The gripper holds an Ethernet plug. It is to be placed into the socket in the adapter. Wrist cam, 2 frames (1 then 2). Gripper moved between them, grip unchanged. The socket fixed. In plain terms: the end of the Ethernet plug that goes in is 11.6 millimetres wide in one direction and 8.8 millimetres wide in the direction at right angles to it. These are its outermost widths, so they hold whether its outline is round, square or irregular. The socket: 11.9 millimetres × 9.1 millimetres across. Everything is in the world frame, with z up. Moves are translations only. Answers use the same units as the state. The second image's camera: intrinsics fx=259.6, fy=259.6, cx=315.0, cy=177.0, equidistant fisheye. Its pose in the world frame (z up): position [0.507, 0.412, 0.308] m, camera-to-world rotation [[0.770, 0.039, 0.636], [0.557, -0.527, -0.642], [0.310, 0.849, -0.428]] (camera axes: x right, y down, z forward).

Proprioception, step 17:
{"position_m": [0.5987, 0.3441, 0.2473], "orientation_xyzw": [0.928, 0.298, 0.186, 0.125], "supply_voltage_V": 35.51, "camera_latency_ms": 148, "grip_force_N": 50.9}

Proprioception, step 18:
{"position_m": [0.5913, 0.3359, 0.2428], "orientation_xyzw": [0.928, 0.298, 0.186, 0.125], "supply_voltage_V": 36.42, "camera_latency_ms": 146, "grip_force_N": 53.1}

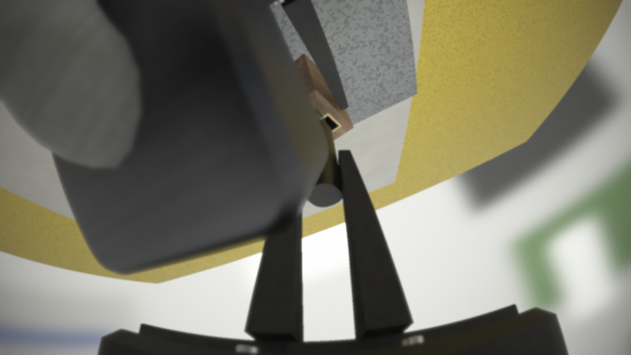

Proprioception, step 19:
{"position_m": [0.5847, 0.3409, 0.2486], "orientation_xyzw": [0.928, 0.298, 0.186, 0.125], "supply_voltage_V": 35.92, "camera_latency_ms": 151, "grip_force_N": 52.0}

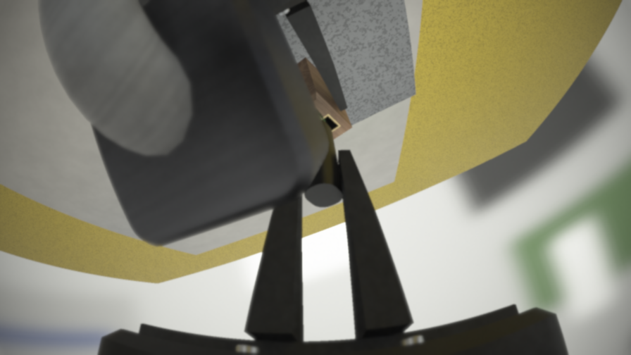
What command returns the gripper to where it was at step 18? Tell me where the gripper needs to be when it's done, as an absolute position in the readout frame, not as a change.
[0.5913, 0.3359, 0.2428]

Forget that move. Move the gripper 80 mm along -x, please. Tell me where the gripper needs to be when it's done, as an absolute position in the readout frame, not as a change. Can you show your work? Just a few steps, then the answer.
Now at [0.5847, 0.3409, 0.2486]
Move by [-0.0800, 0.0000, 0.0000]
x: 0.5847 - 0.0800 = 0.5047
y: 0.3409 + 0.0000 = 0.3409
z: 0.2486 + 0.0000 = 0.2486
So: [0.5047, 0.3409, 0.2486]
